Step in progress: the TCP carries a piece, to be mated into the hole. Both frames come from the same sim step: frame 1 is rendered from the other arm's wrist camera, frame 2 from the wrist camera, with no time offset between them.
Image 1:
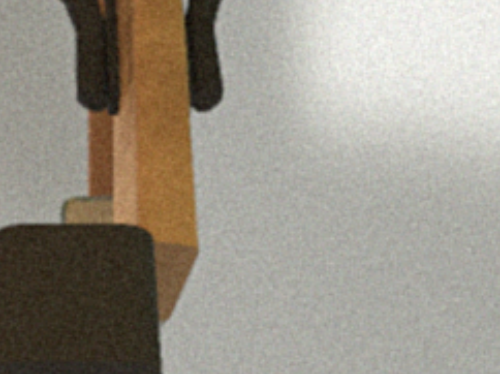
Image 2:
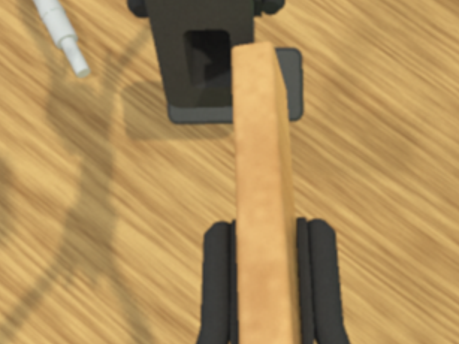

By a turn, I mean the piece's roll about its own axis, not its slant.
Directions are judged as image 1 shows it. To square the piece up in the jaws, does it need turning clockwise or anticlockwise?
Anticlockwise
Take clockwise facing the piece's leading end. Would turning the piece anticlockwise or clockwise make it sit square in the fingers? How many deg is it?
Anticlockwise, 10°
